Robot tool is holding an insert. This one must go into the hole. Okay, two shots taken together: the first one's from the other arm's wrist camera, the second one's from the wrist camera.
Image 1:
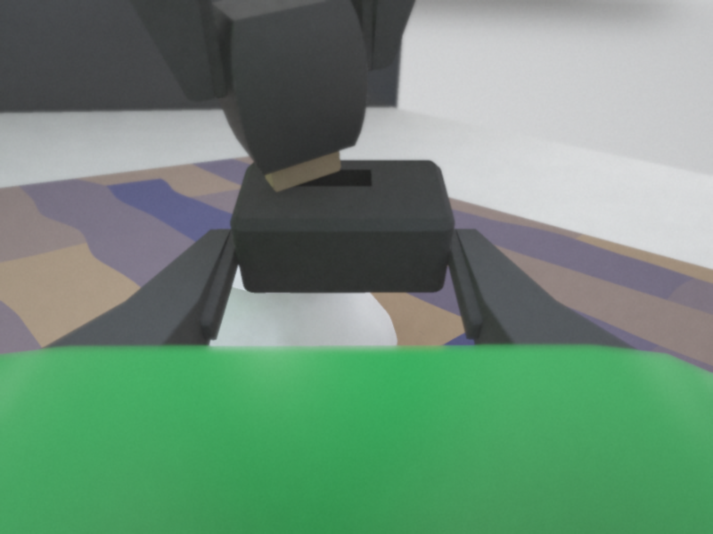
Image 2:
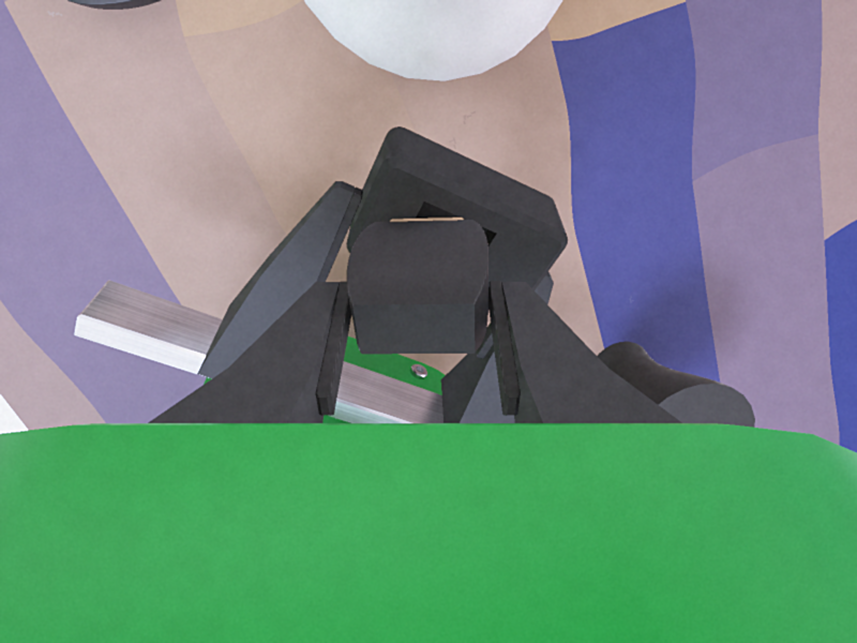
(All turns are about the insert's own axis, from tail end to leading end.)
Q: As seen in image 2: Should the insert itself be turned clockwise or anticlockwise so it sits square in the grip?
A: Clockwise
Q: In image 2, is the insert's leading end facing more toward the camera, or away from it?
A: Away
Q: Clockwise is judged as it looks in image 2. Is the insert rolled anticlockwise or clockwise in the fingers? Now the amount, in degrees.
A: 3° anticlockwise
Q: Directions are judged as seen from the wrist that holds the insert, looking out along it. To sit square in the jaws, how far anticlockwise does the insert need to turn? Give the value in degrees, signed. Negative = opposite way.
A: -3
